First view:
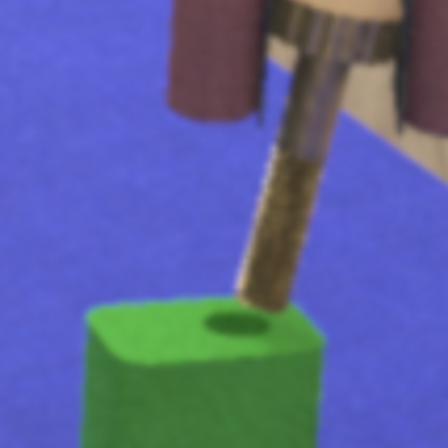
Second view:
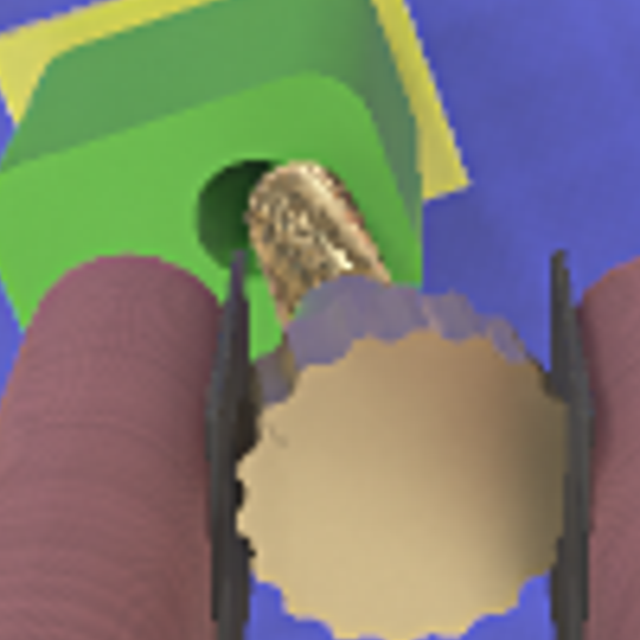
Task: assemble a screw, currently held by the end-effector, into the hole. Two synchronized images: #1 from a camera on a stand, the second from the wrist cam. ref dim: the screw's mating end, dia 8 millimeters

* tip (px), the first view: (261, 303)
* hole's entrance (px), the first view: (236, 324)
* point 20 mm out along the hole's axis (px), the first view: (245, 190)
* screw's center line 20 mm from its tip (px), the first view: (295, 171)
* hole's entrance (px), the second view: (257, 219)
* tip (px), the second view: (299, 210)
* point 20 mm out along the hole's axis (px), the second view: (240, 331)
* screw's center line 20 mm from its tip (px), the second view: (340, 312)
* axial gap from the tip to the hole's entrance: 2.7 mm
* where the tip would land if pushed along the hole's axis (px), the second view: (301, 197)
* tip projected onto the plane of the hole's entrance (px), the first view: (260, 320)

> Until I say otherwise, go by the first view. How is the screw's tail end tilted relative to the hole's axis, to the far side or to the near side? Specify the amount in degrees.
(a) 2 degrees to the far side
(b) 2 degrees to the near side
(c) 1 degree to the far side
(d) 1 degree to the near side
a

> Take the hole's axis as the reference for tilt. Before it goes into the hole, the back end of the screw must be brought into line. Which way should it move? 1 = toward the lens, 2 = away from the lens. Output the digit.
1

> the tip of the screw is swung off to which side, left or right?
left

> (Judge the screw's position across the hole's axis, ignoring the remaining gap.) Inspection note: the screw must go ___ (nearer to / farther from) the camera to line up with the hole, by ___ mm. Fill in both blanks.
Nearer to, 1.9 mm

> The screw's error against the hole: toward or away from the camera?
Away

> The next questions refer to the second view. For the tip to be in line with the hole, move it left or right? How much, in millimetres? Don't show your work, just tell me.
left, 3.0 mm
